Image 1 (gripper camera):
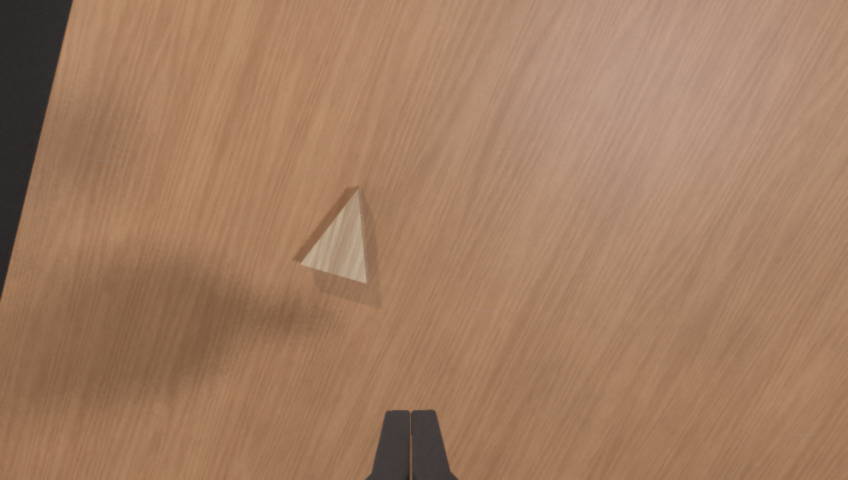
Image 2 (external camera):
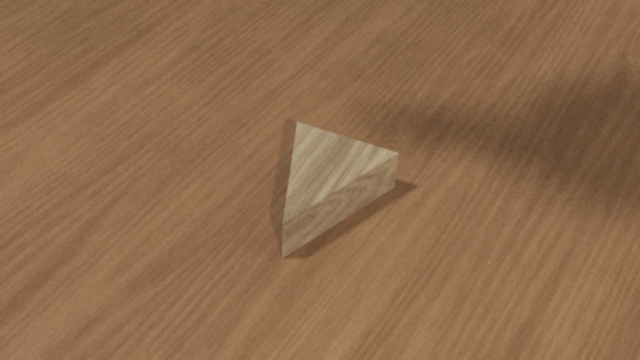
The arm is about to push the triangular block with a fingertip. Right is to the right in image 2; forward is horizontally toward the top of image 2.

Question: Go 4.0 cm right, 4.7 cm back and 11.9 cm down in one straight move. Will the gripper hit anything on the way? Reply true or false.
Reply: false
